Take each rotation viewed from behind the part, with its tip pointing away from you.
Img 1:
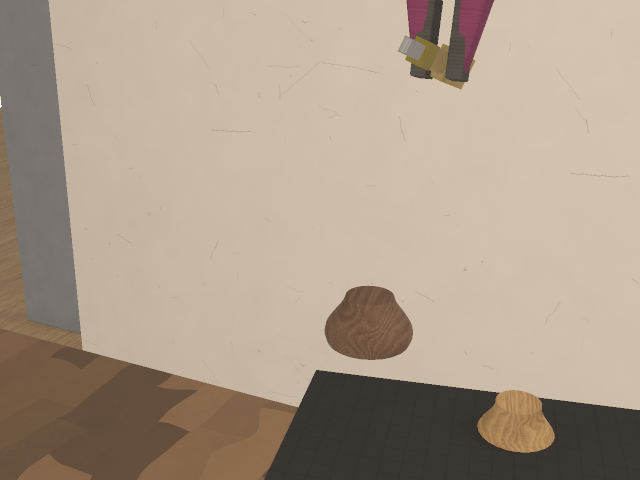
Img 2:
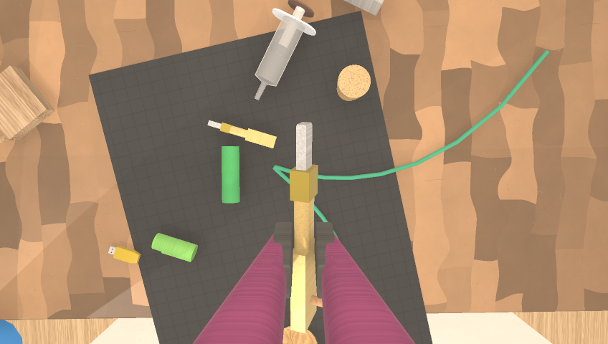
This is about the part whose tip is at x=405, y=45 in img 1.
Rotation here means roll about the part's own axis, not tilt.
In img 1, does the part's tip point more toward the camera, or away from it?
toward

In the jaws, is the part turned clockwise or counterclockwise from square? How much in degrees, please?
counterclockwise, 20 degrees
